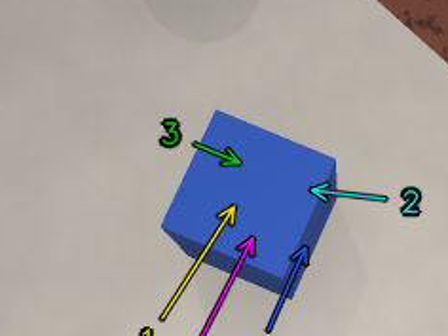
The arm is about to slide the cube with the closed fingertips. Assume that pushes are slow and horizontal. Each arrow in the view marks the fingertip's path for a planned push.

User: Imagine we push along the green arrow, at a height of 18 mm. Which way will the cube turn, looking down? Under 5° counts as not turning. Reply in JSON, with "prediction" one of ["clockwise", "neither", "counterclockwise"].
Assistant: {"prediction": "clockwise"}

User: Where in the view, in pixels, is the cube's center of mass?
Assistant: [256, 211]

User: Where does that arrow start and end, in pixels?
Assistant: From [195, 144] to [239, 162]
